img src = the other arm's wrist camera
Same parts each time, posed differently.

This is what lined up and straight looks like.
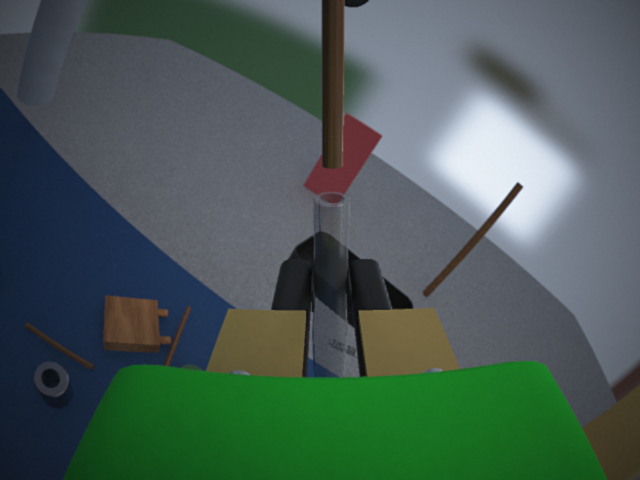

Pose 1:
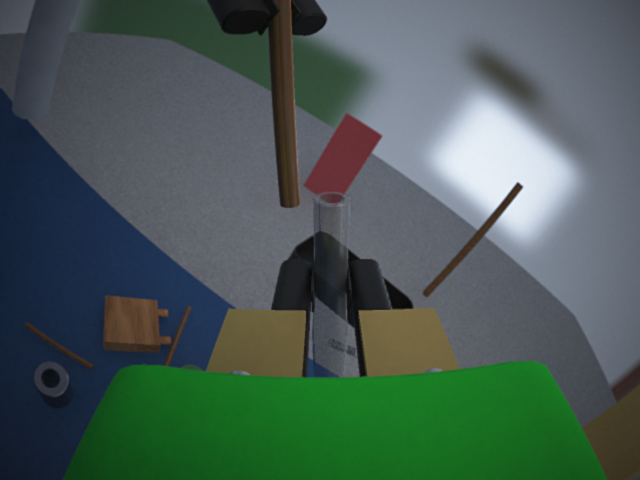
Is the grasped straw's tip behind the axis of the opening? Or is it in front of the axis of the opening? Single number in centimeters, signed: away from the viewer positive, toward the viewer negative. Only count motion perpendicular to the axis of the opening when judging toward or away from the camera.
-0.39

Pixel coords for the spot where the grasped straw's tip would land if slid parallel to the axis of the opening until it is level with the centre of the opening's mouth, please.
(290, 204)

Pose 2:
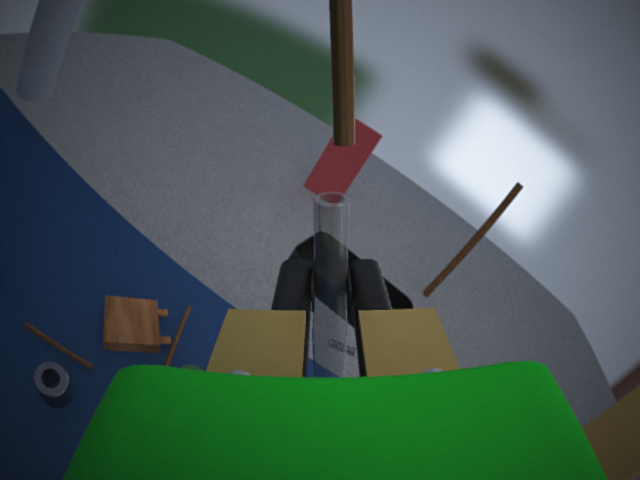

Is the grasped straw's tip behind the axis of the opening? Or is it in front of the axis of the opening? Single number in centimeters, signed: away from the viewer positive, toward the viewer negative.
-0.23

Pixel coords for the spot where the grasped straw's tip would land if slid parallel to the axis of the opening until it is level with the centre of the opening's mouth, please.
(342, 201)

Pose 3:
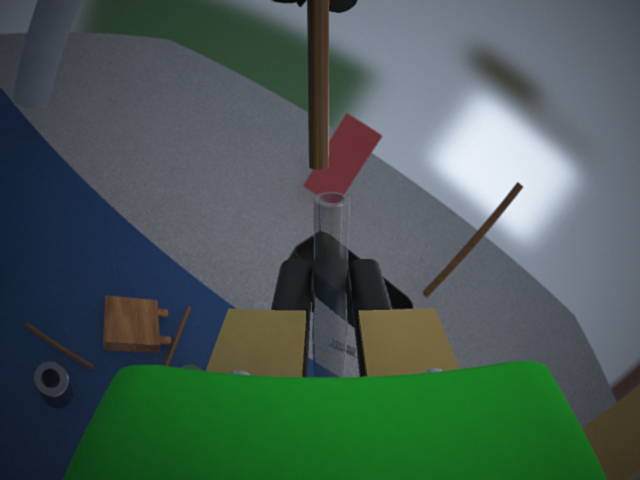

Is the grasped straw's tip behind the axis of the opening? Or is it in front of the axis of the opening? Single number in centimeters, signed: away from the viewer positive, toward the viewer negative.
0.29

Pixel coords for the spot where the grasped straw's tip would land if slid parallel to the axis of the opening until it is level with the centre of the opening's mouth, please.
(318, 194)

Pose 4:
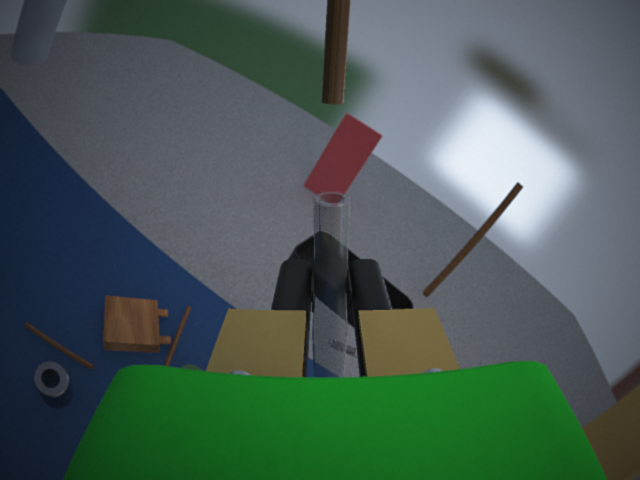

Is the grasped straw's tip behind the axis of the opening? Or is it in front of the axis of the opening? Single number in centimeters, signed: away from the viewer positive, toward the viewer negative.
-0.02

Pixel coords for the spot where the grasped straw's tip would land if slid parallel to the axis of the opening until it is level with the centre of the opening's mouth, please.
(331, 198)

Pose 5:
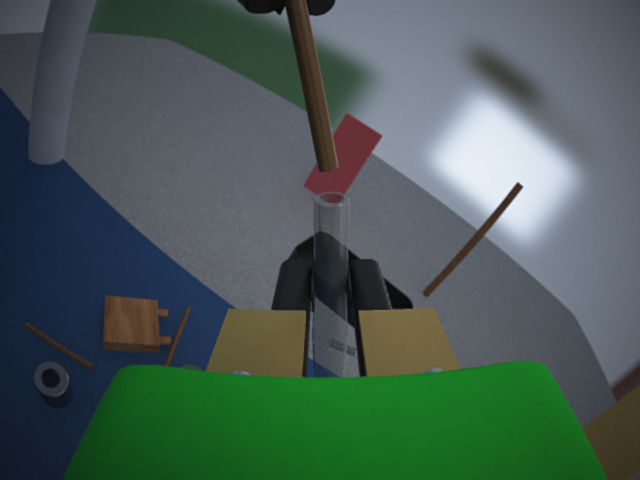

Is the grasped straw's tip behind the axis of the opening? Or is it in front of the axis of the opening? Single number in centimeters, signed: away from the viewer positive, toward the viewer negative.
0.09

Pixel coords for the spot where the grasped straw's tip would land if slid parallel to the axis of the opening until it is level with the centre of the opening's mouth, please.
(328, 196)
